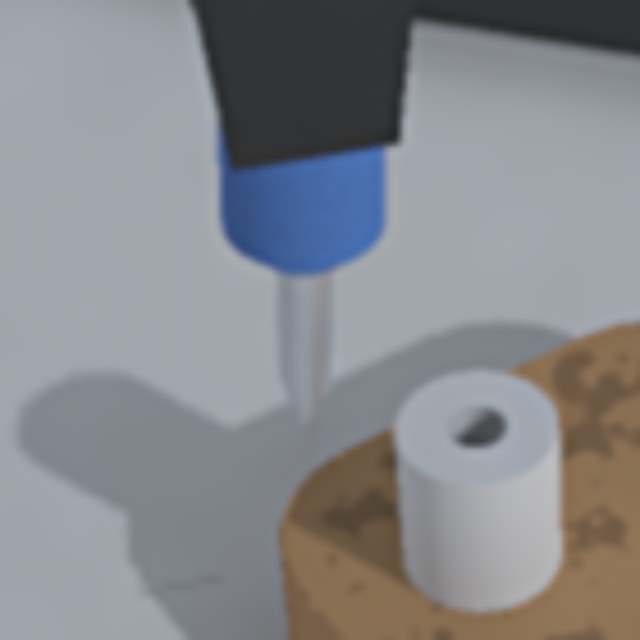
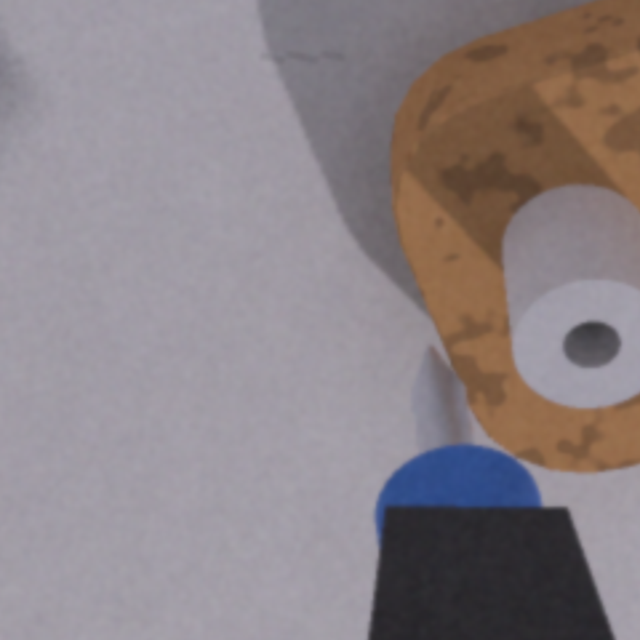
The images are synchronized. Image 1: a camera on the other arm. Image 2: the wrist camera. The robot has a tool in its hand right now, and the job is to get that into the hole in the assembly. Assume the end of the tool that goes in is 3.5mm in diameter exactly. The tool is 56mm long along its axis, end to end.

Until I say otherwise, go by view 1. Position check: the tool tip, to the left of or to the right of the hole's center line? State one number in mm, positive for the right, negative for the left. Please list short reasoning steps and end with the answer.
Tip at (307, 434), hole at (477, 427)
Gap along the axis ≈ 1.4 mm
Pushed straight in, it lands at (309, 450)
Its miss has a component of 169.3 px to the left
Scale that way ≈ 15.65 px/mm
Offset = 169.3 / 15.65 = 10.8 mm
Answer: -10.8
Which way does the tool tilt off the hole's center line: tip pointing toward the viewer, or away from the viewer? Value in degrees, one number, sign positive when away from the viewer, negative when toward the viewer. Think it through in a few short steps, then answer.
If it were straight, the tool would be seen about 46° from end-on
It's seen about 48° from end-on
Its rear end leans 48 - 46 = 2° away from the viewer, so its tip points toward the viewer
Answer: -2
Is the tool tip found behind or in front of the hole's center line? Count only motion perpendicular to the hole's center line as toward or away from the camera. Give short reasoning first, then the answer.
View 1: tip at (307, 434), hole at (477, 427)
View 2: tip at (430, 348), hole at (591, 345)
Let g be the gap along the axis, d the offset away from view 1's camera, and s the offset to the right in view 1
s ≈ -10.8 mm
In view 1 it looks 0.1 mm out along the axis: 0.71 g + 0.7 d + 0.03 s = 0.1
In view 2 it looks -1.4 mm out along the axis: 0.59 g - 0.76 d + 0.27 s = -1.4
Solving: g = 1.5 mm, d = -0.9 mm
Answer: In front
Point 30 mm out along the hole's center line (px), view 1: (460, 60)
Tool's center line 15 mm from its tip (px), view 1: (304, 251)
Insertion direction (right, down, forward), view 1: [-0.02, 0.76, 0.64]
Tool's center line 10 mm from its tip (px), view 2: (445, 438)
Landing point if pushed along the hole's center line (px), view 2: (429, 335)
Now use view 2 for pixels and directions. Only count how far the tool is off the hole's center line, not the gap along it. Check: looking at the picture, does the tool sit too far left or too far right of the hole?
Too far left
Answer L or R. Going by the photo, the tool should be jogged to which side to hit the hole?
R
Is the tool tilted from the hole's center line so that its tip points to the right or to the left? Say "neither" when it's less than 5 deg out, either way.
neither
